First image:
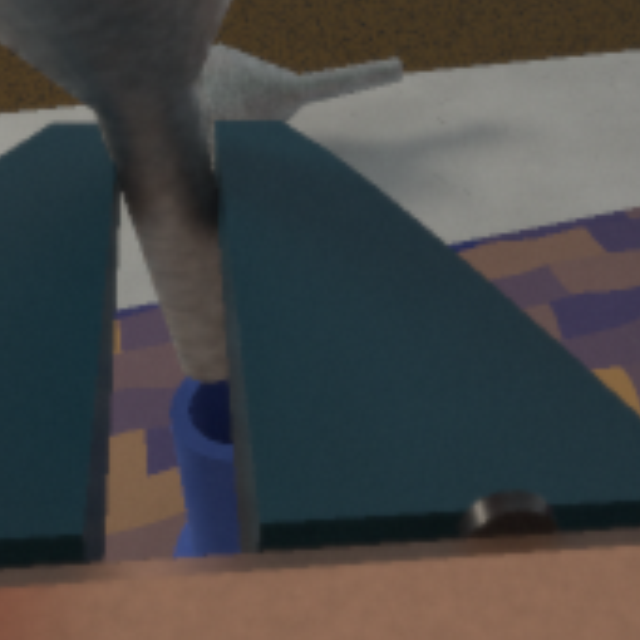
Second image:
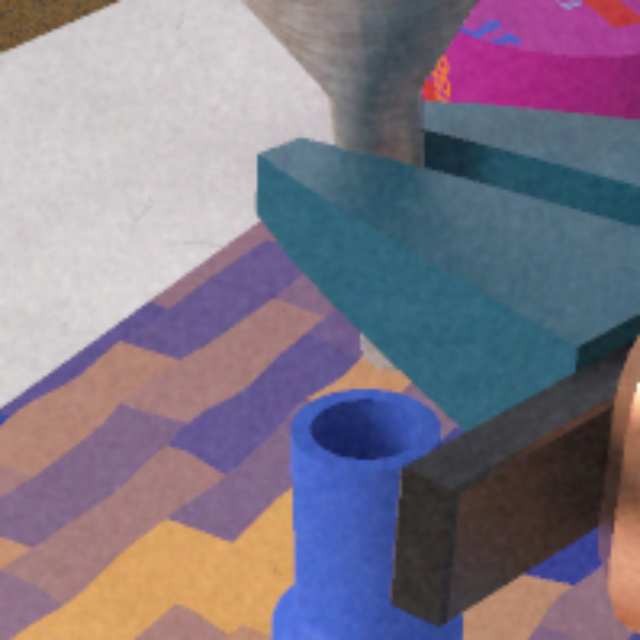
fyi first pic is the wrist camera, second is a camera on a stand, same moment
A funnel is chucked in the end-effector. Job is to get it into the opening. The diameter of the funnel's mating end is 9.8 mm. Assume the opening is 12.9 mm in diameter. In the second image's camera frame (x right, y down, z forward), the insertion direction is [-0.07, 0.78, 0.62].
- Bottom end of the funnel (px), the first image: (215, 355)
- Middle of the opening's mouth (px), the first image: (241, 404)
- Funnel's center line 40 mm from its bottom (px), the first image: (126, 28)
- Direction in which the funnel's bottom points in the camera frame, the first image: [0.16, 0.85, 0.50]
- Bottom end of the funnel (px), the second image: (398, 350)
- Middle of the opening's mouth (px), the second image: (366, 429)
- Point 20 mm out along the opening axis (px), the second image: (364, 278)
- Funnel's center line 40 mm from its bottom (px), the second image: (368, 27)
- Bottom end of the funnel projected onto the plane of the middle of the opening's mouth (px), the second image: (398, 455)
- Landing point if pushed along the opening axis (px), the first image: (227, 446)
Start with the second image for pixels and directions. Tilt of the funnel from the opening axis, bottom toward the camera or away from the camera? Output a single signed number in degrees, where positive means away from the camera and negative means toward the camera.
4.2
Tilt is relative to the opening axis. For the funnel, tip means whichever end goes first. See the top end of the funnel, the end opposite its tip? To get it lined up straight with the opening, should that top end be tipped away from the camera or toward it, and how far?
Away from the camera, 4.2 degrees.
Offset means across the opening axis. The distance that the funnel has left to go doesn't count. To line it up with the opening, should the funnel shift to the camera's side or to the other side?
the other side
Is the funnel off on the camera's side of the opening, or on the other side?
the camera's side
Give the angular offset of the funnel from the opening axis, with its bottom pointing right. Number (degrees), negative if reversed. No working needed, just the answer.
4.2
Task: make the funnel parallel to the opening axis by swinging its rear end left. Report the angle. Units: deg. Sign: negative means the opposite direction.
-4.2
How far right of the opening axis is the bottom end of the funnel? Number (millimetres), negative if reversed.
3.7
